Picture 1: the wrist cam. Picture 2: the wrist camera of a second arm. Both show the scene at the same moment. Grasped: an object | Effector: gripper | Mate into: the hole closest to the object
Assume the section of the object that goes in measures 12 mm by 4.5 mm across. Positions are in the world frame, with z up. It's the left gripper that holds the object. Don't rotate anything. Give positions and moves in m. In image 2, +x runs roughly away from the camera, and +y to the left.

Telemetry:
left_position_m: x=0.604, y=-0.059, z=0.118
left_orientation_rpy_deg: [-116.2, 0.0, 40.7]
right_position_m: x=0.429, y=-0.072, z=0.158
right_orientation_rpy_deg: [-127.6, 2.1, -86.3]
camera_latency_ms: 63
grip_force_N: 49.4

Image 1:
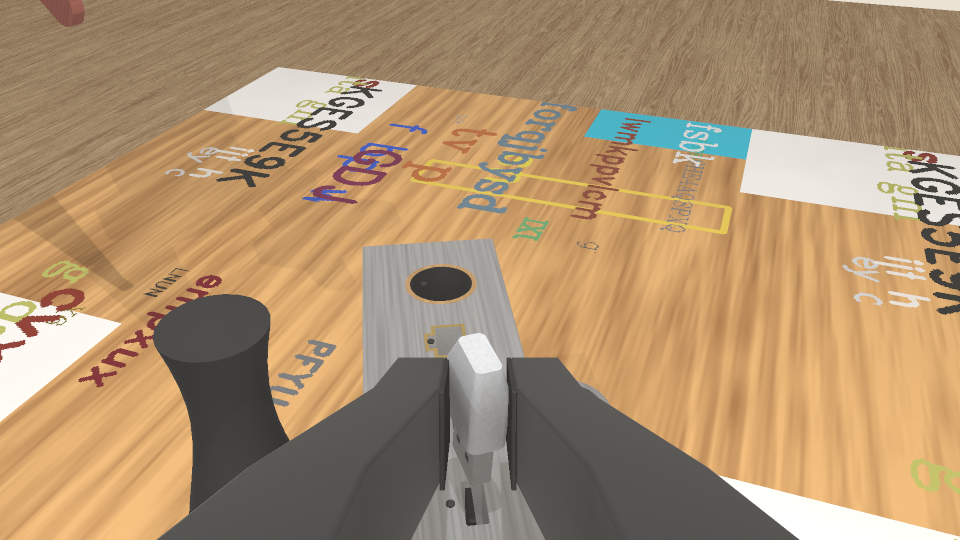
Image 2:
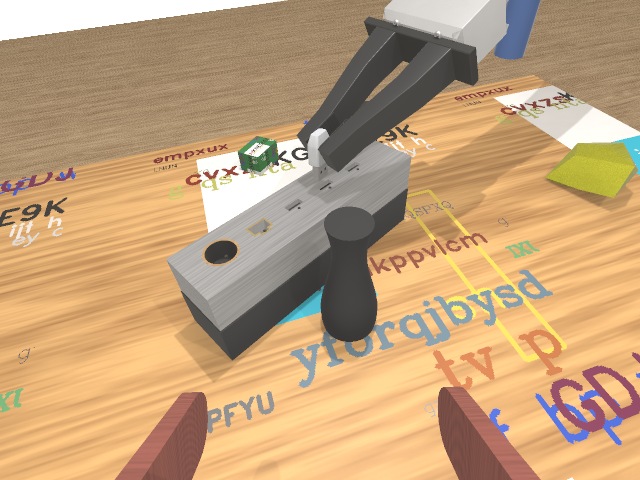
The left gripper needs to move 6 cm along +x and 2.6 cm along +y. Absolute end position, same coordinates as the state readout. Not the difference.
x=0.664, y=-0.033, z=0.118
